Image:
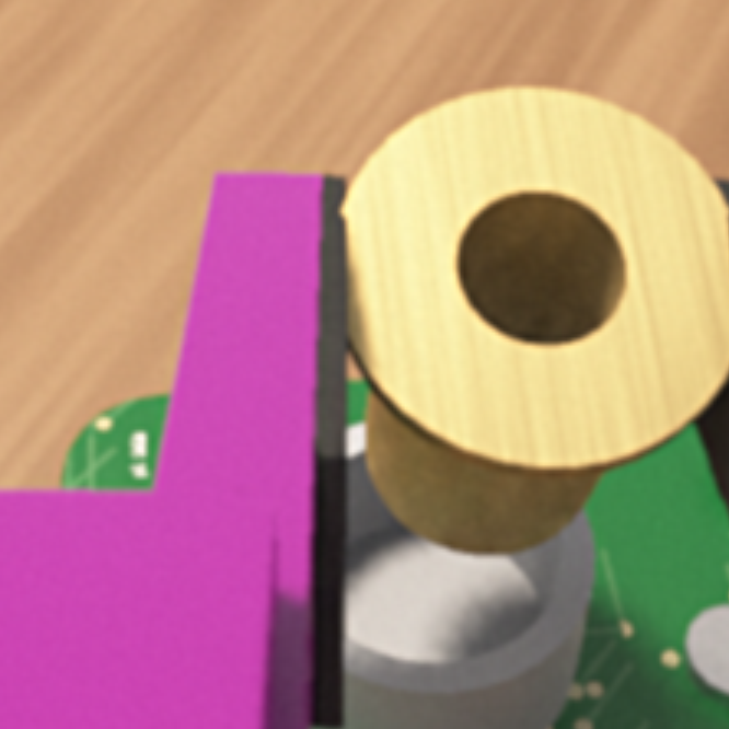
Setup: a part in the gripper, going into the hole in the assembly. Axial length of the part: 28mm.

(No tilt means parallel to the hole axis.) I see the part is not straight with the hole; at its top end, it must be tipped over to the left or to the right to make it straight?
It must be tipped to the left.

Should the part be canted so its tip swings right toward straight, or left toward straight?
Right

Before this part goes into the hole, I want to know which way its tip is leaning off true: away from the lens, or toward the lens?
Away from the lens

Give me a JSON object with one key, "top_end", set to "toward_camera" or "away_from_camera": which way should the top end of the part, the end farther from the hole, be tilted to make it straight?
{"top_end": "away_from_camera"}

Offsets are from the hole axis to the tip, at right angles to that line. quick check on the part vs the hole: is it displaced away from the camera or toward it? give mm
away from the camera, 1.2 mm

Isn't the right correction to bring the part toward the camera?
Yes

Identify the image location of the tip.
[482, 439]

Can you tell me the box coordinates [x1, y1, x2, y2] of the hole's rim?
[294, 438, 562, 662]

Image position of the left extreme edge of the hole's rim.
[296, 528]

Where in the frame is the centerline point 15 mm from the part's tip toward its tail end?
[510, 357]

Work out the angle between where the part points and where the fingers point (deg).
51°

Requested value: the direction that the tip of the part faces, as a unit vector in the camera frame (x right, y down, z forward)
[-0.03, 0.46, 0.89]

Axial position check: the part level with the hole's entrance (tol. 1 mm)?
no

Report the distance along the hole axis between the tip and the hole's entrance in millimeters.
10.8 mm

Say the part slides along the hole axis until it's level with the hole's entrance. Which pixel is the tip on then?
[471, 534]

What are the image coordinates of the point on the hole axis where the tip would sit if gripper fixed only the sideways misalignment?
[436, 448]

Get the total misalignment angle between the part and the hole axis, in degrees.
20°
